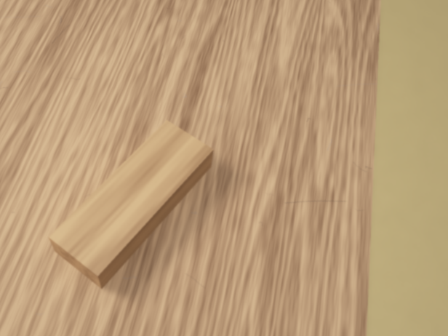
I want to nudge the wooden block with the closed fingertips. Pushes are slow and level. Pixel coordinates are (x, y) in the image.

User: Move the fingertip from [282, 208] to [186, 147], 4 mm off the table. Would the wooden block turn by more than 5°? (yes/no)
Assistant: yes
